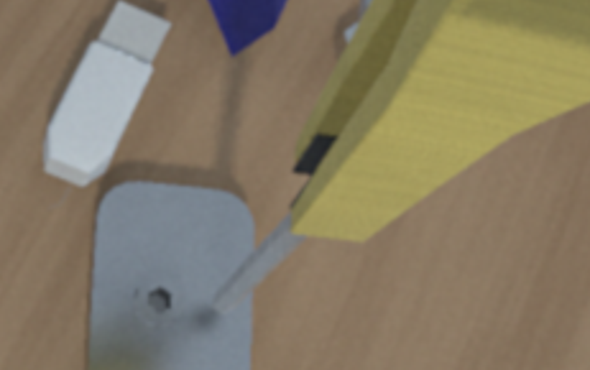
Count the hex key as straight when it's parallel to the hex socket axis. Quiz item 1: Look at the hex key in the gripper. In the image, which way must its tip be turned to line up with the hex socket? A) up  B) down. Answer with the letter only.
A

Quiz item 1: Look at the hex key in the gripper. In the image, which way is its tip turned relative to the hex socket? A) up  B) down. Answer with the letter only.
B

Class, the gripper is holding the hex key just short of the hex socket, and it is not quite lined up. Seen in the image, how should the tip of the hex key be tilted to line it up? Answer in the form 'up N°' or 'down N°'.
up 3°

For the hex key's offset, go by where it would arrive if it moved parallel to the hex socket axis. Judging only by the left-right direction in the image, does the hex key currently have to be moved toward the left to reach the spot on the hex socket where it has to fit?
Yes

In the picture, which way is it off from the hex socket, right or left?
right
